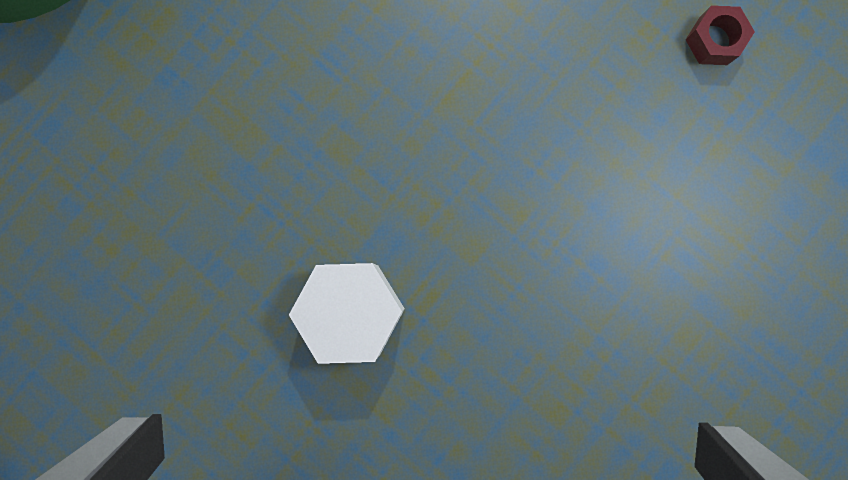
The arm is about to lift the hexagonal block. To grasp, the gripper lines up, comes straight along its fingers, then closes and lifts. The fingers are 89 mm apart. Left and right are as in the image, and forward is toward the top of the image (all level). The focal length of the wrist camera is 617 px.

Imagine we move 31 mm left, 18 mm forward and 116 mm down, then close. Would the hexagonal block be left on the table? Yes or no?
No
